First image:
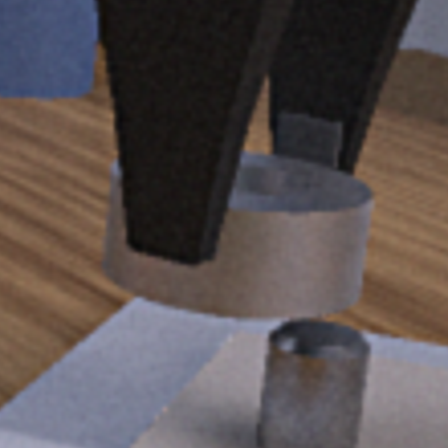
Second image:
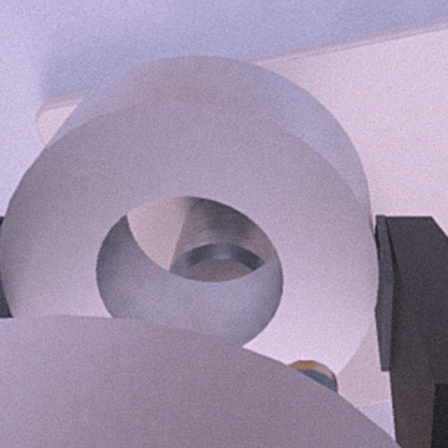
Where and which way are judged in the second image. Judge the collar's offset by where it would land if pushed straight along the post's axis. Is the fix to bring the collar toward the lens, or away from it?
Away from the lens, 20.0 mm.
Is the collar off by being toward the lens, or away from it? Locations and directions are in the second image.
Toward the lens, 20.0 mm.
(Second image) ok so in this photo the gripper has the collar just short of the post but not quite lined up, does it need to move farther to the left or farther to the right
farther to the right
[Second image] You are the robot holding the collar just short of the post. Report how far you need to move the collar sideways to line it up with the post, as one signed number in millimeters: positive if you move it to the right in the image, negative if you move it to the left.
+5.4 mm
